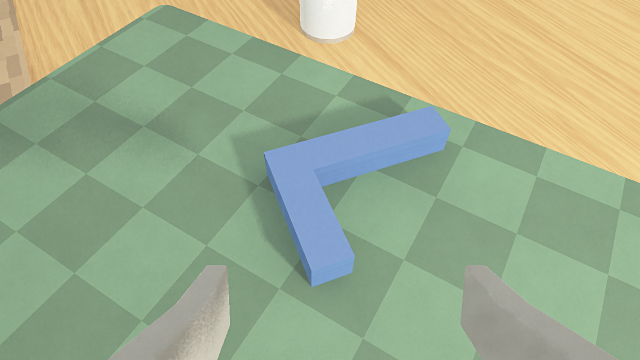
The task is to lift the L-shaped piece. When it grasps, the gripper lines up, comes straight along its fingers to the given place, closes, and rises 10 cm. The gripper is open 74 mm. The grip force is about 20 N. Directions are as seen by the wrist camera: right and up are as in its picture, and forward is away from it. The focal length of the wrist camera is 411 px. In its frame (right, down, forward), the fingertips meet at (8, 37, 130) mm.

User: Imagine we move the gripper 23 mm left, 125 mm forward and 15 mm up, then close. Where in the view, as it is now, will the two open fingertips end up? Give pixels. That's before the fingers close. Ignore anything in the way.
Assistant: (236, 215) and (355, 215)

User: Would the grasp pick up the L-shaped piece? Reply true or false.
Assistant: true
